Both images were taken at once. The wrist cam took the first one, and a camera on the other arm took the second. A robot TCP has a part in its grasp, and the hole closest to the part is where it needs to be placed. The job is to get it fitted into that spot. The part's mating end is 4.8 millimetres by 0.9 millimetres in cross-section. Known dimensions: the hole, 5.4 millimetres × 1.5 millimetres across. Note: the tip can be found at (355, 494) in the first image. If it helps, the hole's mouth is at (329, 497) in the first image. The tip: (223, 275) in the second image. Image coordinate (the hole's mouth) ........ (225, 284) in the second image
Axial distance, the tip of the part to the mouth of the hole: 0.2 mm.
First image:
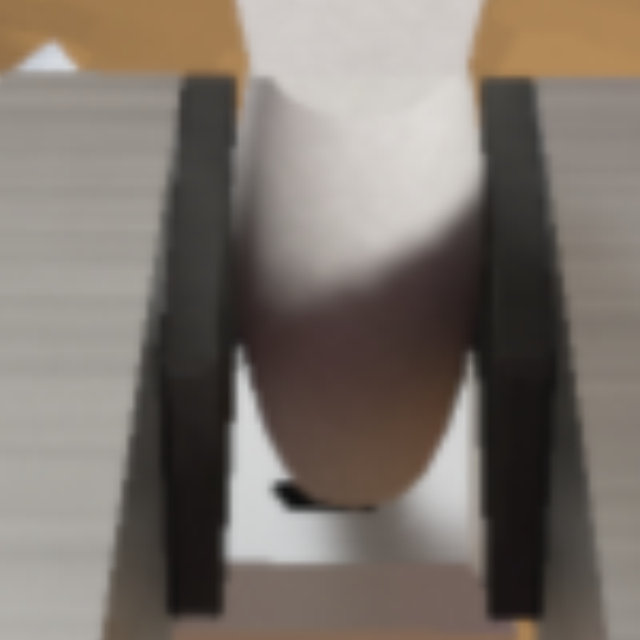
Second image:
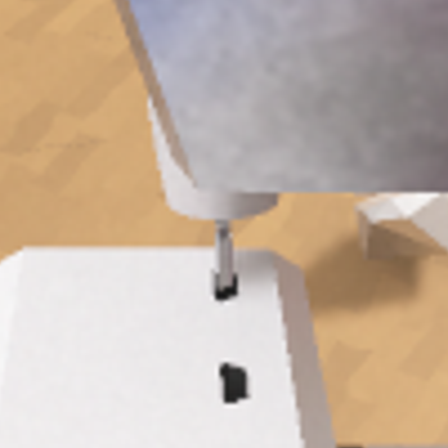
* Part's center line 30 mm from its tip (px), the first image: (358, 96)
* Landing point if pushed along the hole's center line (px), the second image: (223, 278)
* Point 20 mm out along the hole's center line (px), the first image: (330, 261)
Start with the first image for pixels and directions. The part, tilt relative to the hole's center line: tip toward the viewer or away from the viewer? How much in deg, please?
Toward, 1.4°
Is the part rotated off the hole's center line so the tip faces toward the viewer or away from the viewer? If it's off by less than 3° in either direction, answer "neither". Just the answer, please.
neither
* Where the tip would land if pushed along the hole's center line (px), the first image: (355, 496)
